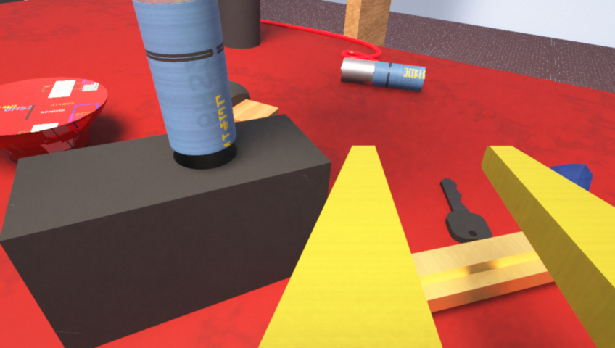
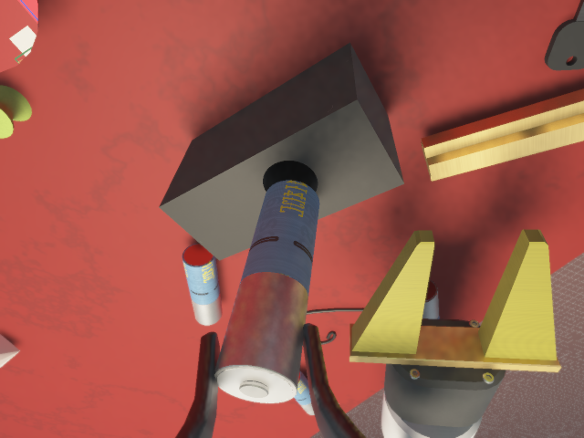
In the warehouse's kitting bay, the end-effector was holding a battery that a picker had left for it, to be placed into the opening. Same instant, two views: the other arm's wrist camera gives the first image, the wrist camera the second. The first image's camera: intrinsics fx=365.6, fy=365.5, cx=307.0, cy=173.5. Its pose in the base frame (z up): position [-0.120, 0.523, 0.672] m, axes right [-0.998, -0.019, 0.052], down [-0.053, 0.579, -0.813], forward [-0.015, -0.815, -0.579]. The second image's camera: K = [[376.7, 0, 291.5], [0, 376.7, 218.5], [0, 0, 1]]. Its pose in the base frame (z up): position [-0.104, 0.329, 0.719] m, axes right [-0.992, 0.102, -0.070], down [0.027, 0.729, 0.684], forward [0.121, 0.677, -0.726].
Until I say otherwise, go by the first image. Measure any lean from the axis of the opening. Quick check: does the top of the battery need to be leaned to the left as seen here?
No.
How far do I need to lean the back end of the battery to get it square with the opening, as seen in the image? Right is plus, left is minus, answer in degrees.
3.3°
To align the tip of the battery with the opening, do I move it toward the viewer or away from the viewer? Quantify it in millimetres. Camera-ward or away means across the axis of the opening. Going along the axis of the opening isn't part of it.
3 mm away
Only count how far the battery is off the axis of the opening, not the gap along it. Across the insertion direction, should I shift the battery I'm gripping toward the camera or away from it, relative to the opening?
I should shift it away from the camera.
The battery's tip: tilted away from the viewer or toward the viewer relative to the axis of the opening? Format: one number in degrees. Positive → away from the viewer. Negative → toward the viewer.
-1.3
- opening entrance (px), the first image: (205, 151)
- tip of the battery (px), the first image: (203, 138)
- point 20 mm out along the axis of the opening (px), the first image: (198, 97)
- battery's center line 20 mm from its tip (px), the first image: (192, 79)
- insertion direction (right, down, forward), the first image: [-0.05, 0.81, 0.58]
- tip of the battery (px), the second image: (292, 201)
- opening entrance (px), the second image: (290, 183)
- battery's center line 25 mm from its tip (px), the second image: (282, 250)
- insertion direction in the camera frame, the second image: [0.07, -0.68, 0.73]
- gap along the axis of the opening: 7 mm
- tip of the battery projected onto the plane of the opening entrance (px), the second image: (293, 190)
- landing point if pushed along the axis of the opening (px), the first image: (206, 157)
